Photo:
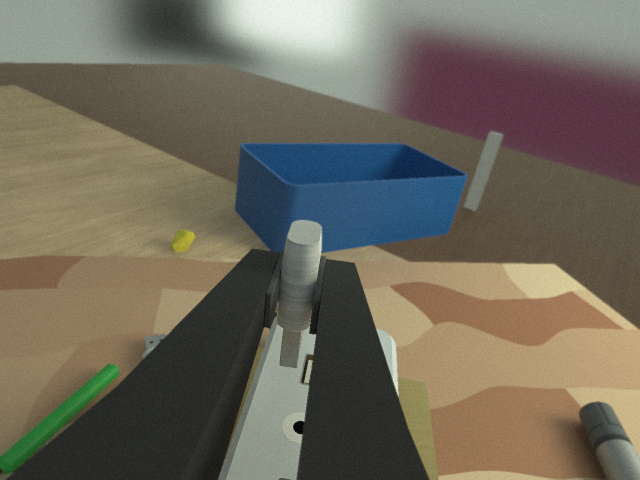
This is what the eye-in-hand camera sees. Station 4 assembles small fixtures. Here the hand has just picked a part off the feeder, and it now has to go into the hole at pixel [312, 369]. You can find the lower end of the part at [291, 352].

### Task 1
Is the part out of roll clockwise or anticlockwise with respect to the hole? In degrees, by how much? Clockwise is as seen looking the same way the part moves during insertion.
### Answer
2° anticlockwise

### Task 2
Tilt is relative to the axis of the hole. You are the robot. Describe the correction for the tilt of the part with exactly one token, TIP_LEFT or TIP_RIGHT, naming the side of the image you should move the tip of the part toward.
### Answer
TIP_LEFT

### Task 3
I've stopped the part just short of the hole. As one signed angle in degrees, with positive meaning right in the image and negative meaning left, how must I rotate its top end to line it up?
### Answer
3°

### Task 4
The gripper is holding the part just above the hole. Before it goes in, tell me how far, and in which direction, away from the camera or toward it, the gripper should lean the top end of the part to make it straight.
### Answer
4 degrees, toward the camera

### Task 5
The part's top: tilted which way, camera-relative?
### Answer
Away from the camera.

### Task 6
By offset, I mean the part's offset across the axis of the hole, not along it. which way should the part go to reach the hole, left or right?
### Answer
right

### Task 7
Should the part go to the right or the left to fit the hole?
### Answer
It should go to the right.

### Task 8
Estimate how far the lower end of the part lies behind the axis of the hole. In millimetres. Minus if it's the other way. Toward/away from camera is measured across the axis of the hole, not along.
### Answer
-12.5

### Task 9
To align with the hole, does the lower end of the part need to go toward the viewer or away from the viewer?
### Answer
Away

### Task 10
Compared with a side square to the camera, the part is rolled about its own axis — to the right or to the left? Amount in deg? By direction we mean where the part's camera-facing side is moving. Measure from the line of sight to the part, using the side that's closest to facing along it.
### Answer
3° left

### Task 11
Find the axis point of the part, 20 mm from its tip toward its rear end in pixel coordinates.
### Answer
[298, 285]

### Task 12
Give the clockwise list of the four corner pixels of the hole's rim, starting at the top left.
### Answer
[307, 354], [322, 357], [317, 386], [300, 382]

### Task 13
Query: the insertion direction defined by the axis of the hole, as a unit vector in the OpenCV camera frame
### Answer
[-0.17, 0.88, 0.45]

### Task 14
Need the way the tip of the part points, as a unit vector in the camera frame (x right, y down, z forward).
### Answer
[-0.12, 0.91, 0.40]

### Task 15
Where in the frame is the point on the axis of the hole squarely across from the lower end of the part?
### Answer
[320, 327]

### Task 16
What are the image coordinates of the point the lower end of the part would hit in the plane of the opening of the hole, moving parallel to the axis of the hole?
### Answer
[283, 396]
